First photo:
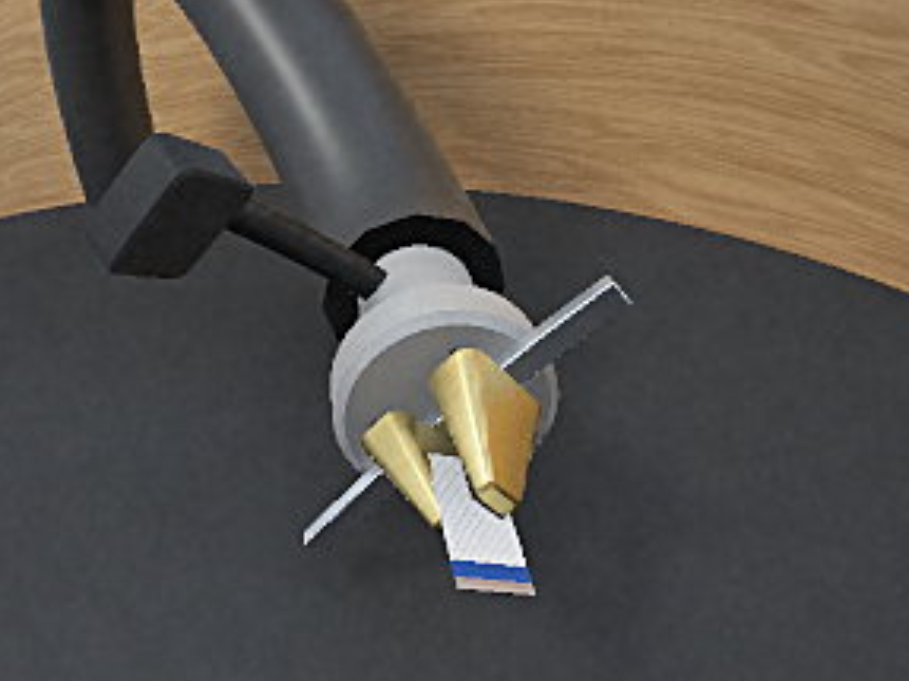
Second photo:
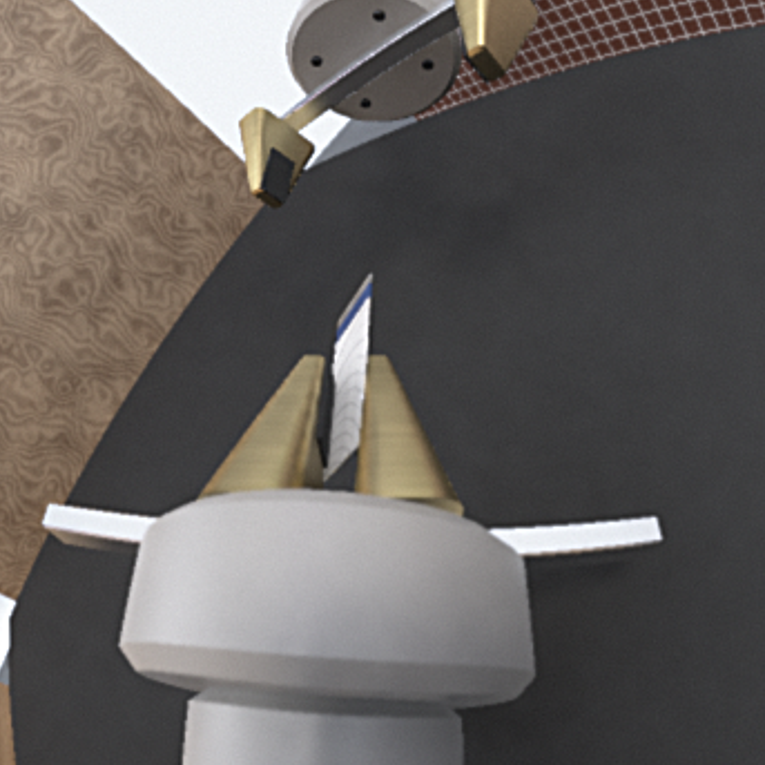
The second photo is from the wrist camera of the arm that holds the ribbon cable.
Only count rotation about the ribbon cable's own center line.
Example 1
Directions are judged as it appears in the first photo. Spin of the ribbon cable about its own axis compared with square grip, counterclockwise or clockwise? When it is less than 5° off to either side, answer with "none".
counterclockwise
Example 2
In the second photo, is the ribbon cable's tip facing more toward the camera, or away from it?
away
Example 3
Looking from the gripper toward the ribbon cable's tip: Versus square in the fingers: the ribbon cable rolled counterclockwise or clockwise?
clockwise
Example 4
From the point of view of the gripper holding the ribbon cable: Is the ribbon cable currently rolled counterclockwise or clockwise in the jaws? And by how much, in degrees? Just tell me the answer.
clockwise, 29.5°
